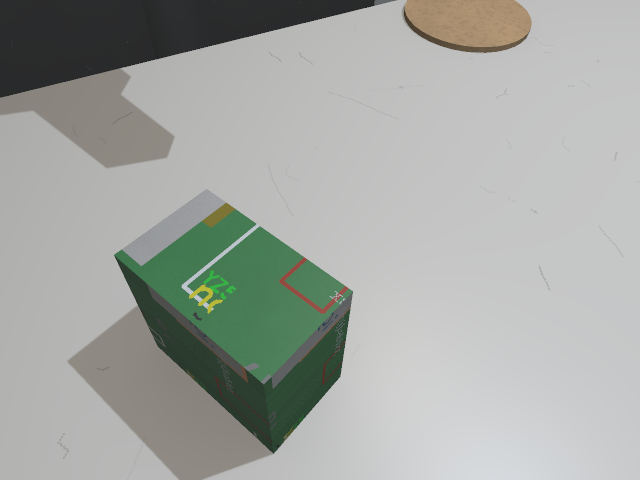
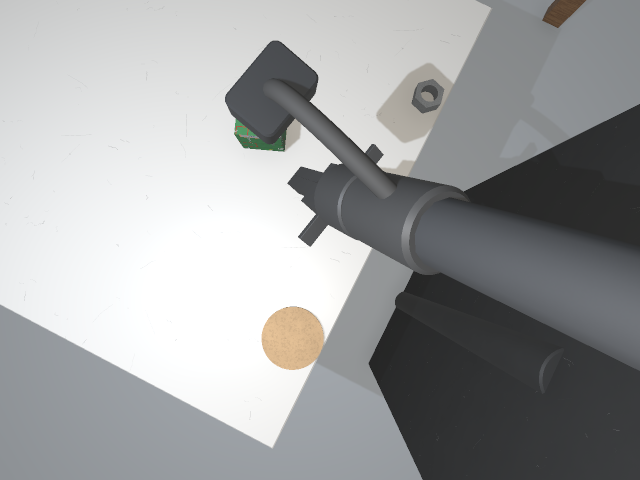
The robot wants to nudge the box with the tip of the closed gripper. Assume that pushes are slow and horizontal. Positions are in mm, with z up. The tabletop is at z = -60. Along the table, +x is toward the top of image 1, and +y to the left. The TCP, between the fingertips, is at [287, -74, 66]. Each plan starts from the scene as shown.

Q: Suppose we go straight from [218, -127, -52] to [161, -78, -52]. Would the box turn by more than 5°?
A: Yes.

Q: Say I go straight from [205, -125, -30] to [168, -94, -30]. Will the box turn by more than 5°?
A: Yes

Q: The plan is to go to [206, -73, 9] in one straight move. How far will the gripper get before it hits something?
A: All the way

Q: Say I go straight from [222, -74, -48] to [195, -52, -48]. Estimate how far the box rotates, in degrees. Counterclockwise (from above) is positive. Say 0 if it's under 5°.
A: 36

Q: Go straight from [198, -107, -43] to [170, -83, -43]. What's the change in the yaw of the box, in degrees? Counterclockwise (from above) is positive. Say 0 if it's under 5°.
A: -22
